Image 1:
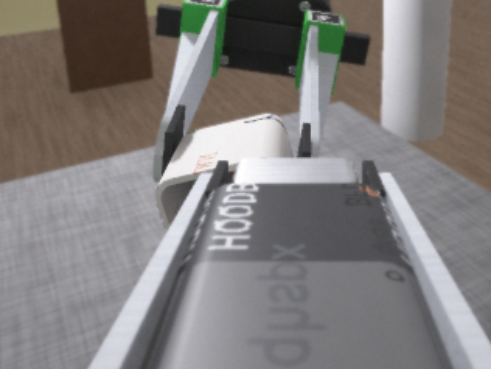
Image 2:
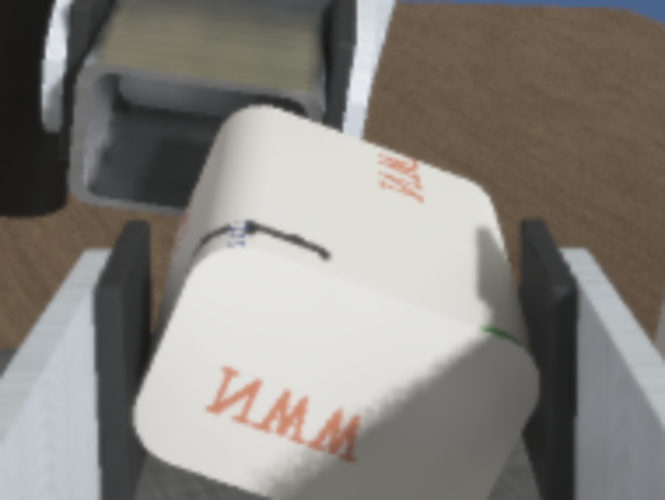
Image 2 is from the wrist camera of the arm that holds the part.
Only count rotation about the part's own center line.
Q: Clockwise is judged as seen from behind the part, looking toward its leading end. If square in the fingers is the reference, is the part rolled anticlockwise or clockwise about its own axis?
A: Clockwise

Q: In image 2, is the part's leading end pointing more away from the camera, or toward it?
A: Away
